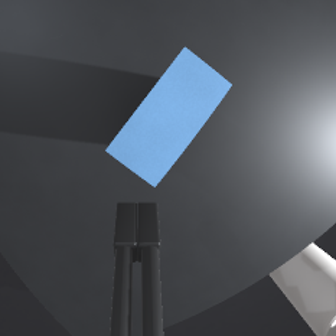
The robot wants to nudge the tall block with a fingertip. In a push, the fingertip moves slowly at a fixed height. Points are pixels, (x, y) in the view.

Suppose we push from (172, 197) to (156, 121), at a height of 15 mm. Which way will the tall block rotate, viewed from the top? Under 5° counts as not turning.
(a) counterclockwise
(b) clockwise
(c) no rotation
b
